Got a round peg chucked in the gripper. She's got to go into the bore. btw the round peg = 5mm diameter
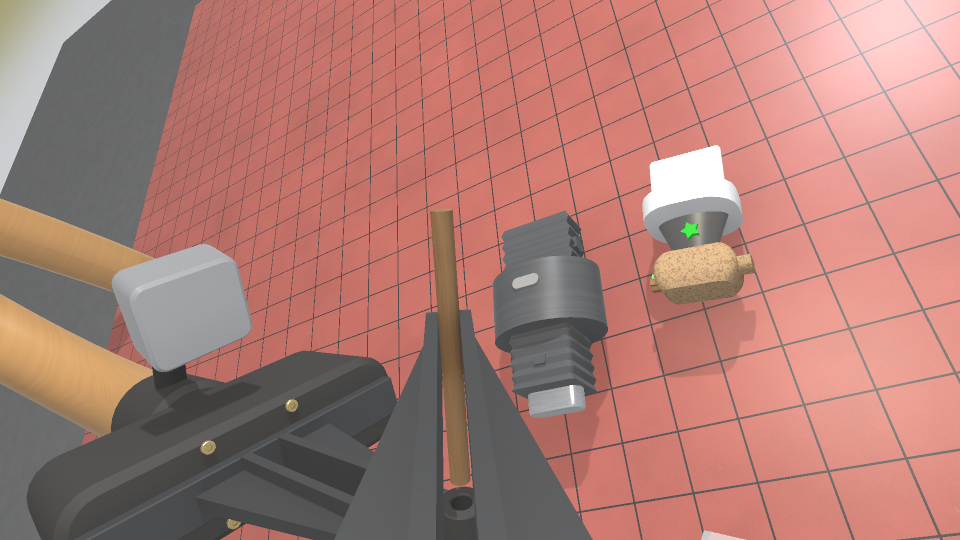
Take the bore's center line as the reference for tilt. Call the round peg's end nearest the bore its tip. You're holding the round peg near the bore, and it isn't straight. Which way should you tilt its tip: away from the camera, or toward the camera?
away
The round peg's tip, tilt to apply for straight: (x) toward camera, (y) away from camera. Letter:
y
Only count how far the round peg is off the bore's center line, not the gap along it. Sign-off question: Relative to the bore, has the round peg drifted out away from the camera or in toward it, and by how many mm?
Out away from the camera, 2.3 mm
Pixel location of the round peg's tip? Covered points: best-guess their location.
(460, 479)
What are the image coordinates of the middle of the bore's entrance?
(461, 501)
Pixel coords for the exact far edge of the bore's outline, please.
(461, 494)
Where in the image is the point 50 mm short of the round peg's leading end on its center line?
(446, 282)
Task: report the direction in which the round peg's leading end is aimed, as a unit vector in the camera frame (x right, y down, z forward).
[0.05, 0.97, 0.22]
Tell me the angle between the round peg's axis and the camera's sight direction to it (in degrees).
57°
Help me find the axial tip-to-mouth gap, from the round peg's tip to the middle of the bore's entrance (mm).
4.5 mm
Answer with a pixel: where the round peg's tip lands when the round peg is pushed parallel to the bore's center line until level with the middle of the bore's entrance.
(461, 494)
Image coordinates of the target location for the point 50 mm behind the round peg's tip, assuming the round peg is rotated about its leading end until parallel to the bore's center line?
(446, 289)
